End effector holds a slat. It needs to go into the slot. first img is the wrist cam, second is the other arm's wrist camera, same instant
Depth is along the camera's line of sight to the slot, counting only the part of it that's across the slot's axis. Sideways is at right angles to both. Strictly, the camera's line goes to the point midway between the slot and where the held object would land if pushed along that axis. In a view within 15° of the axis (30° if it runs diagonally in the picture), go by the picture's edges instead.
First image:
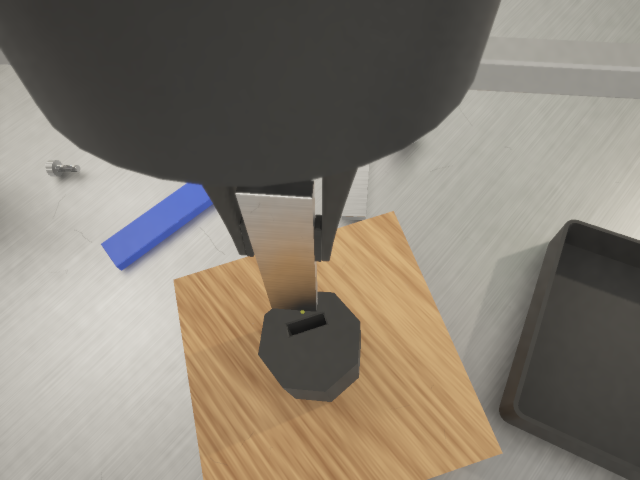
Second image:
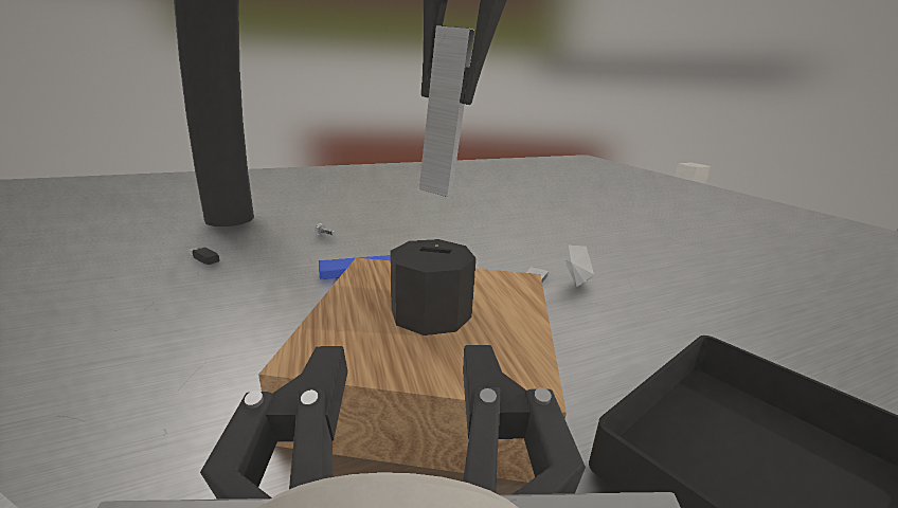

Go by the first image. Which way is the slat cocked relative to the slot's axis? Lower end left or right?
Left
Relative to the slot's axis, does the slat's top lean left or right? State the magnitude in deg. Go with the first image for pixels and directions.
5 degrees right
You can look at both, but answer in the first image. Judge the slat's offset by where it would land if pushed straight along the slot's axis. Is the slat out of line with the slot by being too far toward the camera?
Yes
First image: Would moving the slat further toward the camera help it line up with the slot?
No
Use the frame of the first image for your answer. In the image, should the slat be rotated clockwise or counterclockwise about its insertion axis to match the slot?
counterclockwise
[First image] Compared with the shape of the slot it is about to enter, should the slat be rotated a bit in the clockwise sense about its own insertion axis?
No
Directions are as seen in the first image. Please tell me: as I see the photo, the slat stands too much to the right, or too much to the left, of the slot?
Too much to the left
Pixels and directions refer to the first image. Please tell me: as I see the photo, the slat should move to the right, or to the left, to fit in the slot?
To the right
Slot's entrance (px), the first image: (306, 324)
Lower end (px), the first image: (294, 303)
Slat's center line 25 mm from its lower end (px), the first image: (290, 279)
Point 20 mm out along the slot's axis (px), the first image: (300, 311)
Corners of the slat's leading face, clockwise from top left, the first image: (273, 295), (317, 299), (316, 311), (271, 308)
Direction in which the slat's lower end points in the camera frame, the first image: [0.01, 0.47, 0.88]
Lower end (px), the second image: (435, 192)
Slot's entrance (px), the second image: (435, 249)
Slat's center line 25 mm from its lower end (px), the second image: (440, 147)
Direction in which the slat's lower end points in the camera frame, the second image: [-0.12, 0.90, 0.41]
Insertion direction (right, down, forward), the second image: [-0.04, 0.92, 0.40]
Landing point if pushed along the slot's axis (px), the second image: (433, 250)
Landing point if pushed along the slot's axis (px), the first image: (305, 327)
